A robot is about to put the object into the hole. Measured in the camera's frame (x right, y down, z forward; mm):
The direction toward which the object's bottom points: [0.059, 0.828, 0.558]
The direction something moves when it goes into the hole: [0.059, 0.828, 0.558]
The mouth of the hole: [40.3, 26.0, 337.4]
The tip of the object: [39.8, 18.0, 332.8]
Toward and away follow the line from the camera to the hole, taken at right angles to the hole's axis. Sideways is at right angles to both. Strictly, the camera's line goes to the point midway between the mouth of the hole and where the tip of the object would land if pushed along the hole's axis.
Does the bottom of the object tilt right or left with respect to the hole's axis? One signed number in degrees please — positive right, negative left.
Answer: 0

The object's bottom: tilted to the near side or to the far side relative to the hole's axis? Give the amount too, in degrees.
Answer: 0°

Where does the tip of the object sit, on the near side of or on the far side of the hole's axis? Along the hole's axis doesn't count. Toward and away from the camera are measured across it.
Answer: far side
